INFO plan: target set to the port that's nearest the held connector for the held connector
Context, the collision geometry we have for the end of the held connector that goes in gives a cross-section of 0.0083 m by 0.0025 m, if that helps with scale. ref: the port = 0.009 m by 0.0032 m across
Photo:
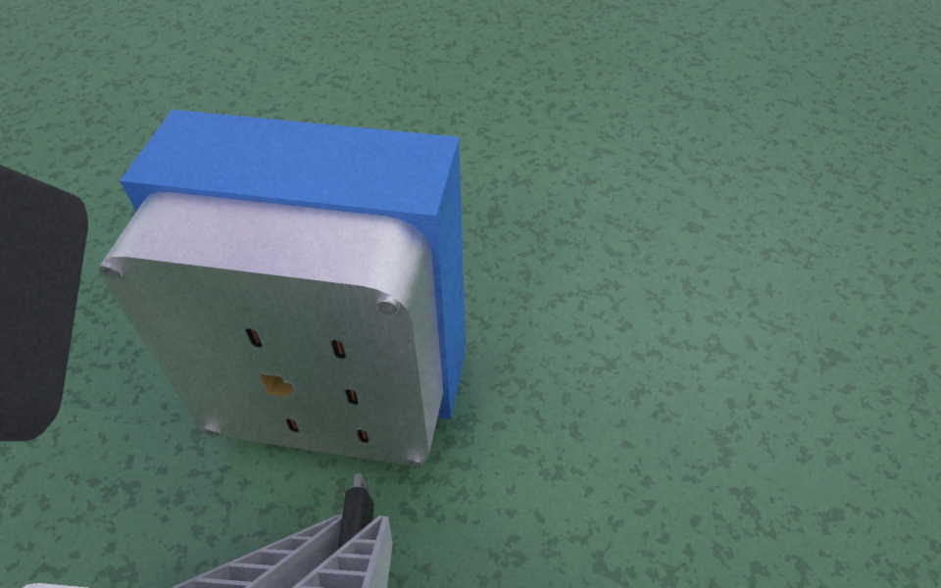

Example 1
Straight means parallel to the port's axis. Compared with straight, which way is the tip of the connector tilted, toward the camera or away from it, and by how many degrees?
Away from the camera, 19°
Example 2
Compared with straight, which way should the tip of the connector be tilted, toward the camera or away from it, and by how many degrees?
Toward the camera, 19°
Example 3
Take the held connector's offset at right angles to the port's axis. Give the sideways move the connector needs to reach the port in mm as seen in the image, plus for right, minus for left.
-4 mm
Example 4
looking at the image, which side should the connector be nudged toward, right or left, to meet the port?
left
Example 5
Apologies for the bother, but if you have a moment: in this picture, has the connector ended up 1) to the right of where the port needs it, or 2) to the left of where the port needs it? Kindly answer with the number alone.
1
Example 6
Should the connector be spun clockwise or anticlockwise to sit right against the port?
clockwise
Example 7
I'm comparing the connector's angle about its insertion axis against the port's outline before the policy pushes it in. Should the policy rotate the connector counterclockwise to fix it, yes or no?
No.
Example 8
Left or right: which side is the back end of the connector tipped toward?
Right
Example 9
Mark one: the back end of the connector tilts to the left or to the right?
right
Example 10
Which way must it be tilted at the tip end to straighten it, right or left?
right
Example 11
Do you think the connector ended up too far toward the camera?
No
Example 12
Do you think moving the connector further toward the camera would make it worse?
No
